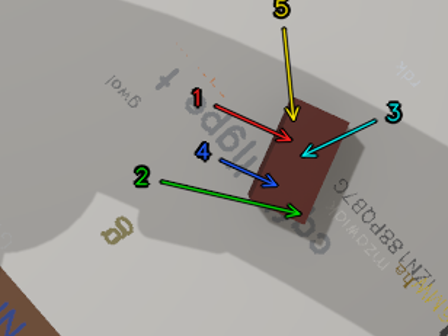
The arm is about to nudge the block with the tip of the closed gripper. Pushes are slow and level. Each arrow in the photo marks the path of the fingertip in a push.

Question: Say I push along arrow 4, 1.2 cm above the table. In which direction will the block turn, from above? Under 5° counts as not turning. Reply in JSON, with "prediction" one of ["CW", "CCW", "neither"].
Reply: {"prediction": "CCW"}
